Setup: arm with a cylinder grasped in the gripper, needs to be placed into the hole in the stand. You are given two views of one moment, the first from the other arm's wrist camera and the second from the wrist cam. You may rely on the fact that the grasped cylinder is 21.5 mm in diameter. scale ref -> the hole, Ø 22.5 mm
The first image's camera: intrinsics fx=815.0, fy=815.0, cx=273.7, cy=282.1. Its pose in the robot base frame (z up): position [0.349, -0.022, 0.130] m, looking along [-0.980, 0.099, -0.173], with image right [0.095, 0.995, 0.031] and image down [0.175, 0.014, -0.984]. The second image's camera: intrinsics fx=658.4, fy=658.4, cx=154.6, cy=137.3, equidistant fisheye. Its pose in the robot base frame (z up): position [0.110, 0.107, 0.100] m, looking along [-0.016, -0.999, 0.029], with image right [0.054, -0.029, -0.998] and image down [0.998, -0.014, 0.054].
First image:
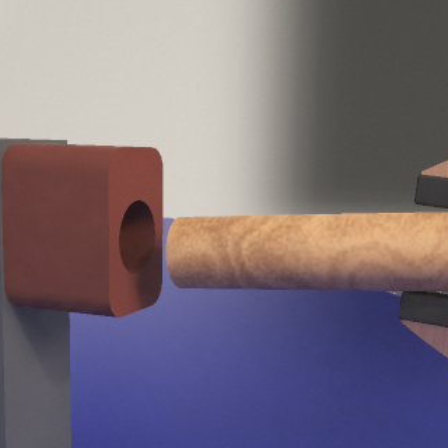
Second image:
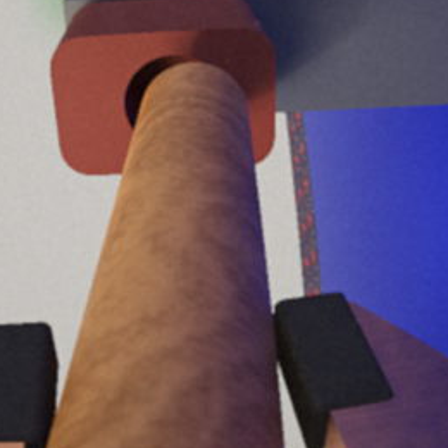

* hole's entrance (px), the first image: [137, 237]
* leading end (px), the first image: [181, 252]
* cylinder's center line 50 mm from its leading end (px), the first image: [343, 252]
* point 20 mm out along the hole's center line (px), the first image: [198, 242]
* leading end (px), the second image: [194, 113]
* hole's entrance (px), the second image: [174, 103]
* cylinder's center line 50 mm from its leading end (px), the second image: [184, 252]
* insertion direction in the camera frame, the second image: [0.00, -0.40, 0.92]
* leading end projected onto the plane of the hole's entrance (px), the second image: [191, 91]
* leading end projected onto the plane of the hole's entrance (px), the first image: [142, 249]

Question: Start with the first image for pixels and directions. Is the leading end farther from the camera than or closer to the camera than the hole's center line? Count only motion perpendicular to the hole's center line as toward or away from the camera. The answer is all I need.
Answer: farther

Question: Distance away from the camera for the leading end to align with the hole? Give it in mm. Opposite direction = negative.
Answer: -3.2

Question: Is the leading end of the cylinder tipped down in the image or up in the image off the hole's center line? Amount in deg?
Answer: down, 4 degrees

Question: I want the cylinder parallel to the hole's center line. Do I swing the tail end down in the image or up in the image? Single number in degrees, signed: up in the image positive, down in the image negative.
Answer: -4

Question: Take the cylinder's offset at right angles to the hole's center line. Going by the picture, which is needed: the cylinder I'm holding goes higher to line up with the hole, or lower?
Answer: higher

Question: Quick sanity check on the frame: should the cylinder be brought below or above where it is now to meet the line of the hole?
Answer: Above
